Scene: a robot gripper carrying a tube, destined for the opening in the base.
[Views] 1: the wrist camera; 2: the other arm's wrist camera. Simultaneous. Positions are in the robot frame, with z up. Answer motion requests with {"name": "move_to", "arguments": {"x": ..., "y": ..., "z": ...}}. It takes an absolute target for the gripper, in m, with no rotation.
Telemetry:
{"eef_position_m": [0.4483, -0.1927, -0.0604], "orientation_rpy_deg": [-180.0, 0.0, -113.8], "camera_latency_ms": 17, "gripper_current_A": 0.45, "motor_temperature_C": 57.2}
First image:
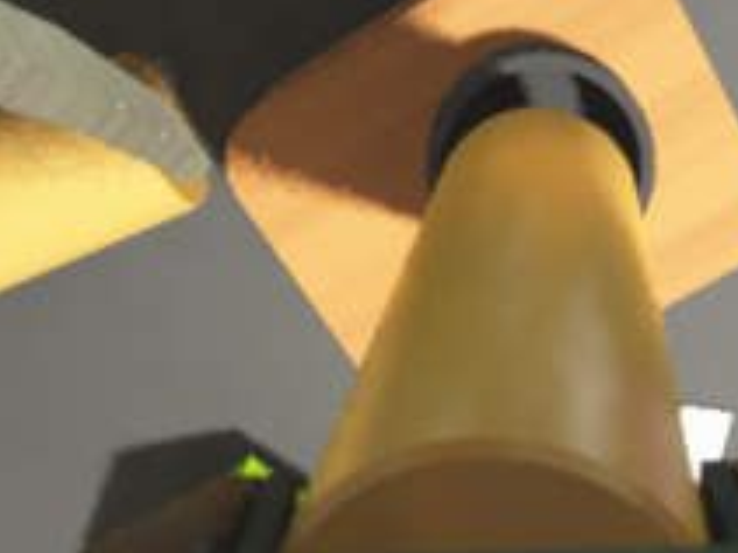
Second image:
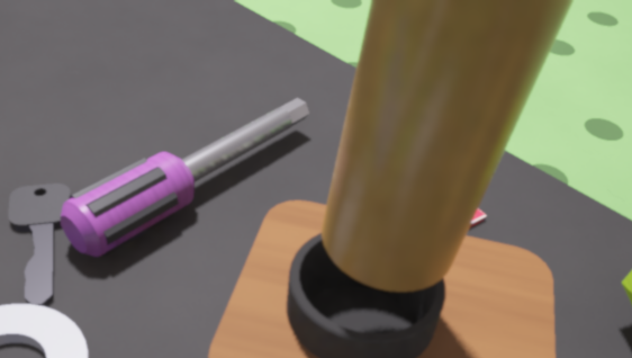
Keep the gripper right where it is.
{"name": "move_to", "arguments": {"x": 0.4483, "y": -0.1927, "z": -0.0604}}
